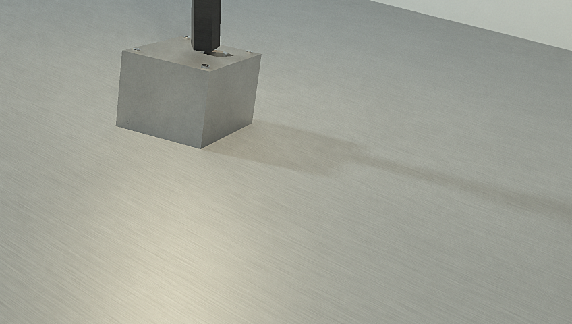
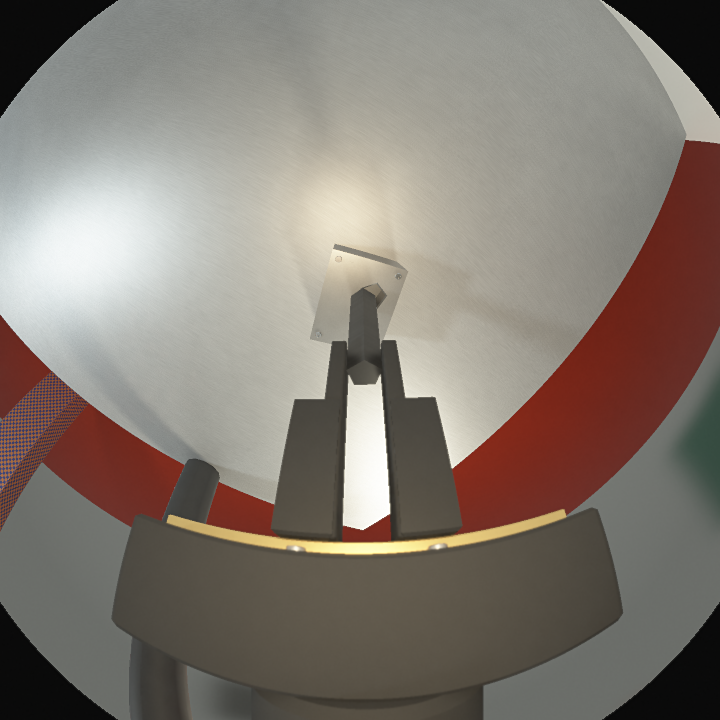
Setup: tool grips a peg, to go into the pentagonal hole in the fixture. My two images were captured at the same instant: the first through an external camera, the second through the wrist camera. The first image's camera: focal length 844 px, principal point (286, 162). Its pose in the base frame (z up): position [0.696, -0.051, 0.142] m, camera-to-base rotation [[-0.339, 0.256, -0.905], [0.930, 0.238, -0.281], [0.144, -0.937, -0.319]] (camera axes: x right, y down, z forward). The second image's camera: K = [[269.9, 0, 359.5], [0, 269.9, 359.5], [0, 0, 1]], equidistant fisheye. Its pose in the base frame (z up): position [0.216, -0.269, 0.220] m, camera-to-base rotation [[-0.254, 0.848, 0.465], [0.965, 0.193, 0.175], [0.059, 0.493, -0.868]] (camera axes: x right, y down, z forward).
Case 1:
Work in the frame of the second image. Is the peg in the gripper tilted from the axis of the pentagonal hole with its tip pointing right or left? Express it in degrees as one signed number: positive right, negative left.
6

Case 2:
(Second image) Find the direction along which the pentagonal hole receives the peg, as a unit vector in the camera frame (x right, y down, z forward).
[-0.06, -0.49, 0.87]

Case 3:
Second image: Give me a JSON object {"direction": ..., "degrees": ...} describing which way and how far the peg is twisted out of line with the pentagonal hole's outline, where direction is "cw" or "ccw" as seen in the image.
{"direction": "ccw", "degrees": 18}

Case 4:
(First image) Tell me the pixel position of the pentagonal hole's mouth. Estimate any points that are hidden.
(216, 53)

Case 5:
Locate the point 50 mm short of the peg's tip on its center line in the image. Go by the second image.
(364, 343)

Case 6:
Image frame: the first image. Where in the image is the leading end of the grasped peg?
(204, 46)

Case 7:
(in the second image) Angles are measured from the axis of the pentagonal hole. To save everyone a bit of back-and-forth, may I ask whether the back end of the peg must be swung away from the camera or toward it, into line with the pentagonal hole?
Toward

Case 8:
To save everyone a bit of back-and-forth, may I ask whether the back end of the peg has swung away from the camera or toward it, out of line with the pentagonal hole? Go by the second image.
Away

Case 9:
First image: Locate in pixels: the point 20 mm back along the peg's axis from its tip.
(205, 12)

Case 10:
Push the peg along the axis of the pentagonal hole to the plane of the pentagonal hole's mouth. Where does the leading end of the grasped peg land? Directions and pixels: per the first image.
(204, 51)

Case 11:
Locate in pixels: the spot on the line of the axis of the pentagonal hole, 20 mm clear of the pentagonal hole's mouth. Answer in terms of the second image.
(376, 305)

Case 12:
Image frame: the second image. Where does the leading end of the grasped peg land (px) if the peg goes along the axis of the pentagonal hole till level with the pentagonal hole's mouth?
(362, 297)

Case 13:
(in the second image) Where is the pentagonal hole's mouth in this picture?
(372, 296)

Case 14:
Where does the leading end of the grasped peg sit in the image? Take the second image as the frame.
(363, 299)

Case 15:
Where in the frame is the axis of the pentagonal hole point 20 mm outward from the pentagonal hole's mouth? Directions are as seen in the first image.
(220, 18)

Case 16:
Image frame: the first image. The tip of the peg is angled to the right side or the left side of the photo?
It is angled to the right side.
